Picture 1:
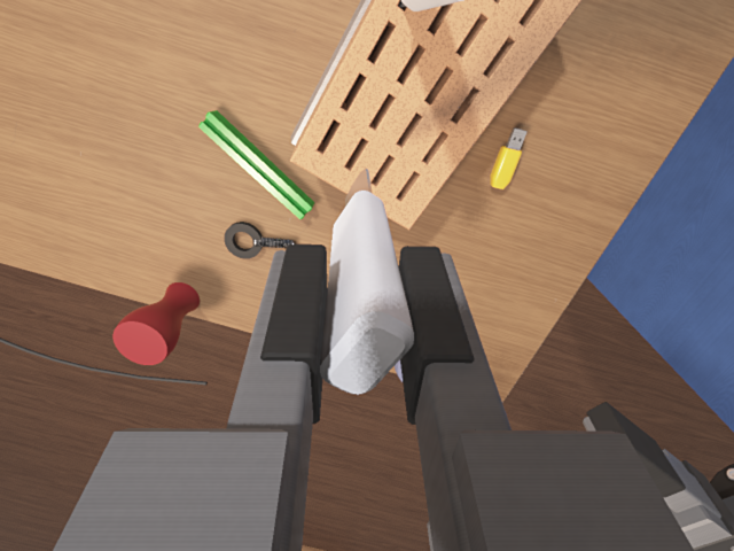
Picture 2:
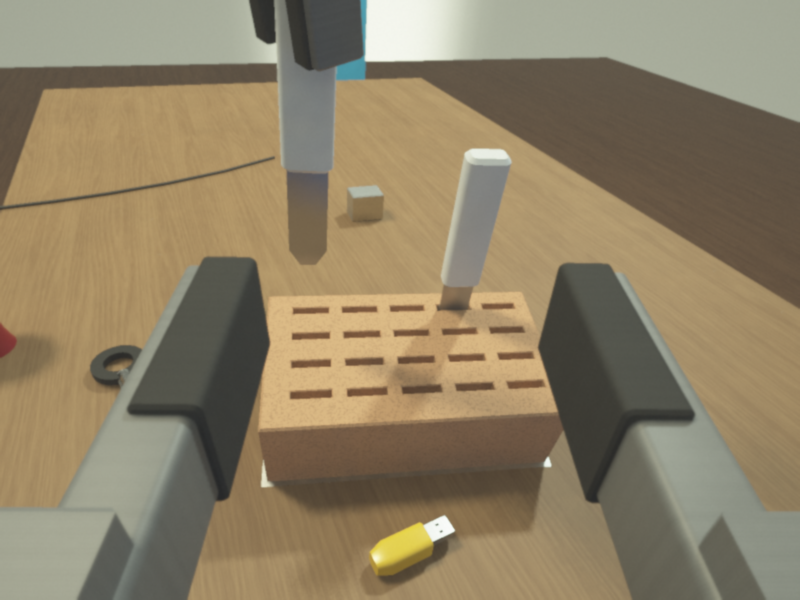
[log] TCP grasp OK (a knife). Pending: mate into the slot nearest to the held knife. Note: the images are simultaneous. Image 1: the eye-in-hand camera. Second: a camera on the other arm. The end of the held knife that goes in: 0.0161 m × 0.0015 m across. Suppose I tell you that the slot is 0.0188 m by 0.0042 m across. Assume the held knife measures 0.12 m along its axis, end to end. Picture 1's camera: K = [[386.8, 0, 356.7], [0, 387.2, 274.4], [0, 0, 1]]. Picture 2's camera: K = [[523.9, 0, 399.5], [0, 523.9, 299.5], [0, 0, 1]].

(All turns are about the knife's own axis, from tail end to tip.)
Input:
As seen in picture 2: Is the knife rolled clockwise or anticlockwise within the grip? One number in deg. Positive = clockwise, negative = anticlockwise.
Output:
32
